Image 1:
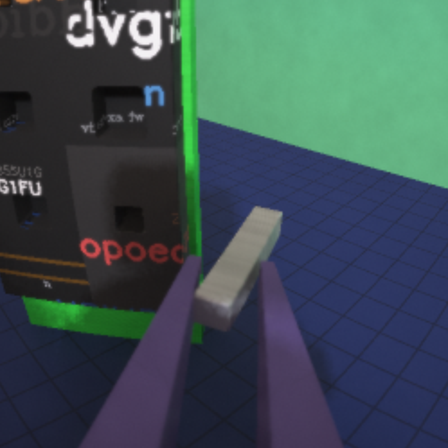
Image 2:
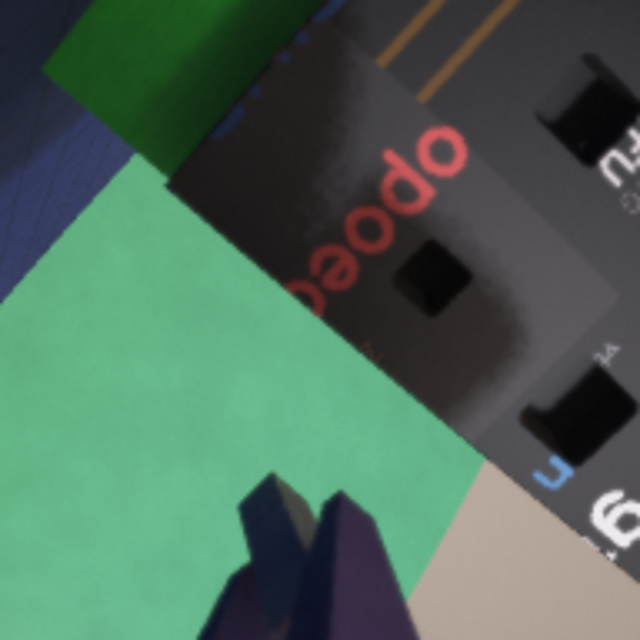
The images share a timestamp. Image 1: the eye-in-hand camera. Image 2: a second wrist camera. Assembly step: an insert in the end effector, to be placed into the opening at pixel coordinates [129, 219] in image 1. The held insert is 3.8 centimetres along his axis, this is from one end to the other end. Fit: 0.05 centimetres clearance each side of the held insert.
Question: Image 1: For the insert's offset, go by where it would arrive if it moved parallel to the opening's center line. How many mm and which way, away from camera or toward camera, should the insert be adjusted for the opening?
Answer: 13.7 mm away from the camera.
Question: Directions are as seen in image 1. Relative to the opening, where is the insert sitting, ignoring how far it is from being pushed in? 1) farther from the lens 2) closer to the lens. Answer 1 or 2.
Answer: 2
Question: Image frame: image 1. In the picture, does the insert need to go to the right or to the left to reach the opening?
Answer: It needs to go to the left.
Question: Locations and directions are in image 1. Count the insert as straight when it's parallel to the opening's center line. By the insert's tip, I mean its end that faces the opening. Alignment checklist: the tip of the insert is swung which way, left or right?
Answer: right
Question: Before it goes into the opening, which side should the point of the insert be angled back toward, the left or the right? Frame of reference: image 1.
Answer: It should be angled back toward the left.
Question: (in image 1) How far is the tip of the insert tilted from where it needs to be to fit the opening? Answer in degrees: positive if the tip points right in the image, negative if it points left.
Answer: +17°
